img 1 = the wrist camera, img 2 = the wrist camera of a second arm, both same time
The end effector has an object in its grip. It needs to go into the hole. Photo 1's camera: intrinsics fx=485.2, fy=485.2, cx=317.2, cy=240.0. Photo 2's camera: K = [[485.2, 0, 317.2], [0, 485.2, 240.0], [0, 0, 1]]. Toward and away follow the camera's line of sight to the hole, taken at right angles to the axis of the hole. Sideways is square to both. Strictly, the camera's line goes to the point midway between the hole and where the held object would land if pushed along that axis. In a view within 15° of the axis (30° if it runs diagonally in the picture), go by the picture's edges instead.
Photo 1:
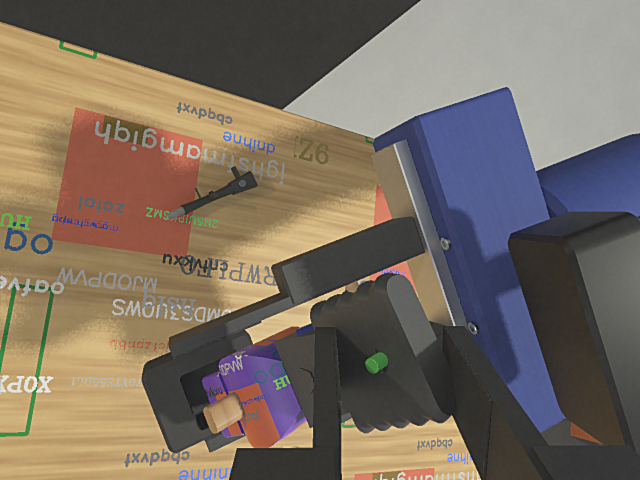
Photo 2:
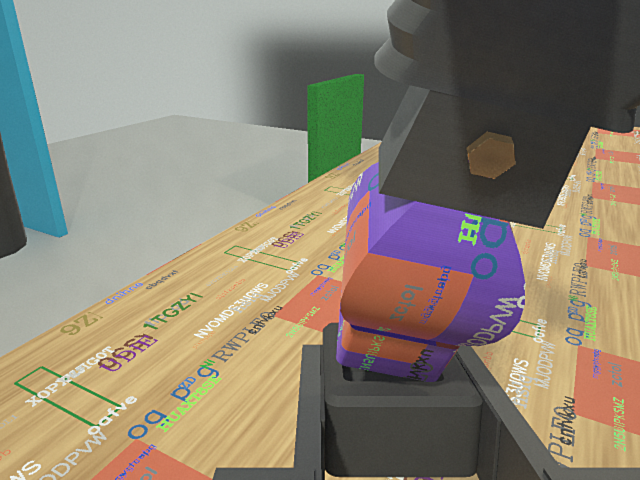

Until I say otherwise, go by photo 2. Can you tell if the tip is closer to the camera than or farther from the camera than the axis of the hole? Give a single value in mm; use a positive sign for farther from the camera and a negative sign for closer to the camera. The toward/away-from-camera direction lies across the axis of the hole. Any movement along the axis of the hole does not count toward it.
-5.0

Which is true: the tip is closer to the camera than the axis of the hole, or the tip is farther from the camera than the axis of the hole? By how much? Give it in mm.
Closer, 5.0 mm

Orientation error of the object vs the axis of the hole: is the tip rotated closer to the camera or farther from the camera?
Farther

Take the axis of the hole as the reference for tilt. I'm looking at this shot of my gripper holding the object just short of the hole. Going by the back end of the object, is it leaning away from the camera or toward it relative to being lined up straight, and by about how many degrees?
Toward the camera, 29°

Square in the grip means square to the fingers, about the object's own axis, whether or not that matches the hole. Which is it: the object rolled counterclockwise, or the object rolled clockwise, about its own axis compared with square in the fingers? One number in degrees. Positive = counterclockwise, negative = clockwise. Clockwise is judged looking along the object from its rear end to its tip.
+31

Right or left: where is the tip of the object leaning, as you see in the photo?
left
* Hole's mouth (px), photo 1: x=217, y=391
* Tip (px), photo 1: x=235, y=395
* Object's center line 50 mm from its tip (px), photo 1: x=338, y=366
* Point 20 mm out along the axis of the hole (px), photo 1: x=224, y=410
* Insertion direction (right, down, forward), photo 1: [-0.30, 0.02, 0.95]
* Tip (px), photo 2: x=385, y=333
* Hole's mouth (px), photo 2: x=387, y=357
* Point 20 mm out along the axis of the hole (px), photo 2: x=390, y=267
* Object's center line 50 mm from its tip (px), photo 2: x=494, y=108
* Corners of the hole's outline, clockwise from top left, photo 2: x=339, y=338, x=424, y=338, x=446, y=381, x=343, y=381
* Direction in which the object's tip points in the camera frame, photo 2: [-0.19, 0.72, 0.67]
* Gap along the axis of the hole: 7.7 mm
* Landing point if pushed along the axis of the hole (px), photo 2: x=384, y=368
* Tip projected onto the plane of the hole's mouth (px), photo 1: x=232, y=389
